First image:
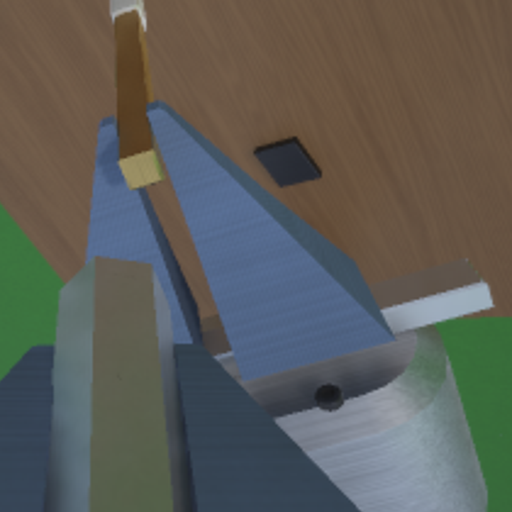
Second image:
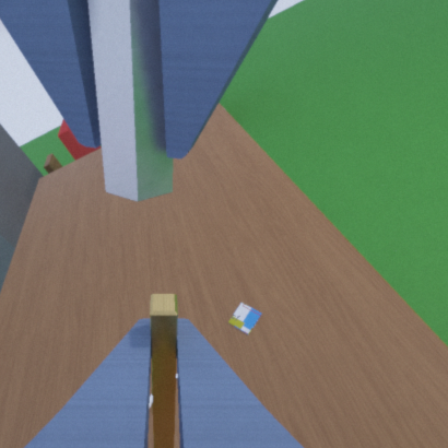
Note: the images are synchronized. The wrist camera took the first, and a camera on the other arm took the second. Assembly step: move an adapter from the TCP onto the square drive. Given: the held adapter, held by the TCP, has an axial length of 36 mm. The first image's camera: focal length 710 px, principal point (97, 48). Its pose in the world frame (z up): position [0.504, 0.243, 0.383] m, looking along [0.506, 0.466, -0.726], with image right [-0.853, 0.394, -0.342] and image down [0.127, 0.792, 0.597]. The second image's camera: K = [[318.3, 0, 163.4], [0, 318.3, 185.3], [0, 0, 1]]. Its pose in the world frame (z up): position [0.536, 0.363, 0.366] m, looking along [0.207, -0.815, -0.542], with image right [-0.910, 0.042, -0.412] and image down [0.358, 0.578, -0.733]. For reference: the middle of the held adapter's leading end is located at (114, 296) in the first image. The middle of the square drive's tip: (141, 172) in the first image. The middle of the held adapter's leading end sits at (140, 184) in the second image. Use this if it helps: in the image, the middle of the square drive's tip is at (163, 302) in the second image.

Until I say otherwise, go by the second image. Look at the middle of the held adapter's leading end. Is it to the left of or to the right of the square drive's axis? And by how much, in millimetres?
left, 4 mm

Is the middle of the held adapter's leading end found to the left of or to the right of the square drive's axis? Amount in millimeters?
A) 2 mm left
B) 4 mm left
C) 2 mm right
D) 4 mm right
B

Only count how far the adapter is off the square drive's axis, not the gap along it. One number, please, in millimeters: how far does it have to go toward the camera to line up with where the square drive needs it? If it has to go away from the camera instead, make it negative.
+2 mm

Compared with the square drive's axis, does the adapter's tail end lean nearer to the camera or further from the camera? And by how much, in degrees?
0 degrees
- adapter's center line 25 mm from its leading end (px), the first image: (117, 478)
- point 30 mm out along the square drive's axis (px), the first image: (152, 296)
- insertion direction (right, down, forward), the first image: [0.01, -0.36, 0.93]
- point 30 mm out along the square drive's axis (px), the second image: (163, 187)
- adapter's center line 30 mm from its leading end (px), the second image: (134, 8)
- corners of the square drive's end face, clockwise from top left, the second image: (152, 293), (174, 293), (175, 311), (152, 311)
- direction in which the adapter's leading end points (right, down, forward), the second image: [0.00, 0.89, 0.45]
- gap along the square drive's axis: 30 mm
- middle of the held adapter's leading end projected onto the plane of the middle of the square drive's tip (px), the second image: (144, 297)
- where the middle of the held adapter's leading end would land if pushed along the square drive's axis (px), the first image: (113, 173)
